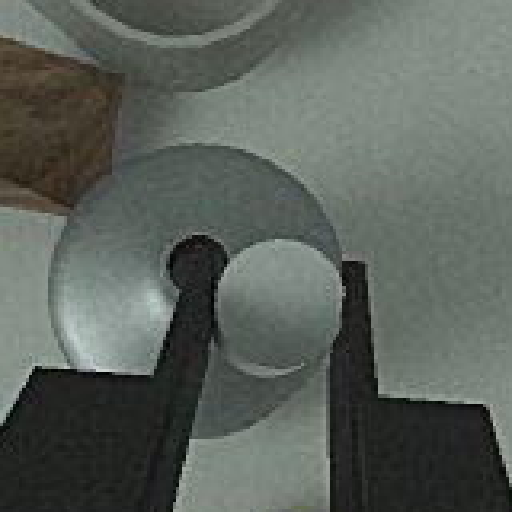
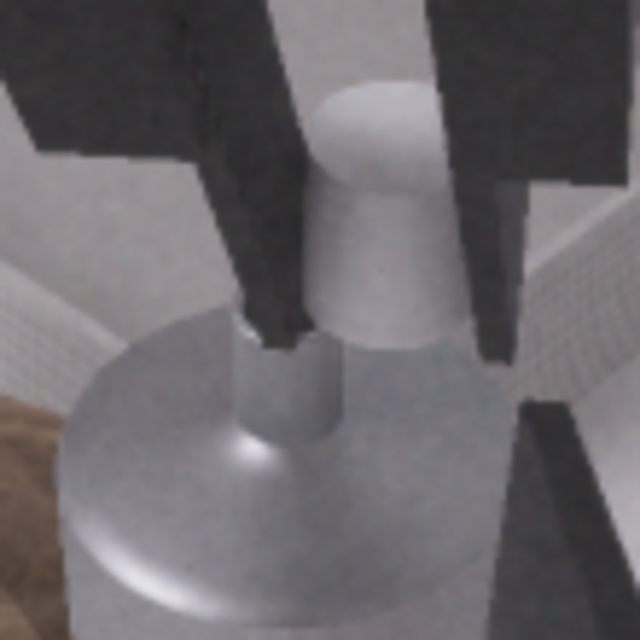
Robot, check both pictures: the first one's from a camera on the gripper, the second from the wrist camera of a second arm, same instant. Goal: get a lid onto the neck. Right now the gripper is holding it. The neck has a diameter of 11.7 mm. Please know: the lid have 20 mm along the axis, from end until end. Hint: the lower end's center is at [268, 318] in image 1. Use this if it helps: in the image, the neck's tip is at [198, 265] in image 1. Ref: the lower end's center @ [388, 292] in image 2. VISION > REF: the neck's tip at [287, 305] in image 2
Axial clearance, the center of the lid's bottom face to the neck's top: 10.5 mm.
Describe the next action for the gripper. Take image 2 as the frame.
Tilt the lid's top 2° to the left, pivoting on its lower end. Move the lid 0.010 m to the left and 0.010 m away from the viewer. Then slide it straight on.
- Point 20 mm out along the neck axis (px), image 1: [196, 243]
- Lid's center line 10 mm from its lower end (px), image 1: [274, 310]
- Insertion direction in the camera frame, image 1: [-0.18, 0.23, 0.95]
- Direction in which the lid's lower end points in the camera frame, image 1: [-0.22, 0.23, 0.95]
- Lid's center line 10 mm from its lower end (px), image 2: [393, 214]
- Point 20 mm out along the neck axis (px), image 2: [284, 154]
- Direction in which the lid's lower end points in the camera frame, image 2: [-0.07, 0.78, 0.62]
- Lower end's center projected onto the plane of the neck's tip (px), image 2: [387, 370]
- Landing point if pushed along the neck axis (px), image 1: [265, 325]
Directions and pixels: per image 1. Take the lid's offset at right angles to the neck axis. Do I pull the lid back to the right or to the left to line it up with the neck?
left
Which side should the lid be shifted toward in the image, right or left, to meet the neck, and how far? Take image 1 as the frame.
Left, 11 mm
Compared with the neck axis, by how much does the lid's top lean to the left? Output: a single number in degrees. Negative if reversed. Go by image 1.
-2
